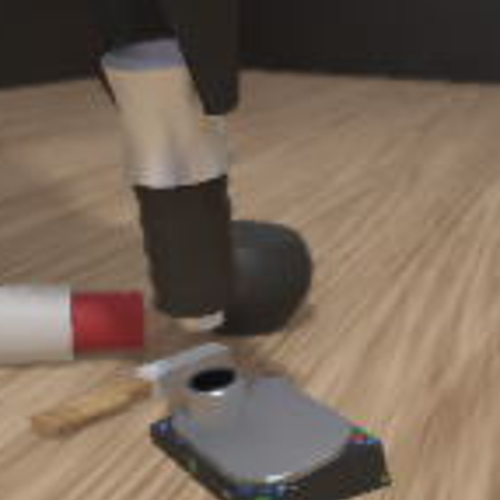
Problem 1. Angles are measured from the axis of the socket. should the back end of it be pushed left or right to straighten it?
left
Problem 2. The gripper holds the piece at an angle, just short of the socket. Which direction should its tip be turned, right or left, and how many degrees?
Right, 3 degrees
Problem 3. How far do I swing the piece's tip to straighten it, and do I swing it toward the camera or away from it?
5°, toward the camera
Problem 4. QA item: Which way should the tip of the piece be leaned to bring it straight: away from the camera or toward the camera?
The tip should be leaned 5° toward the camera.
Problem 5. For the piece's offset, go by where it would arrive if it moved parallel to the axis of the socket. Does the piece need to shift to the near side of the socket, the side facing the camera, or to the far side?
far
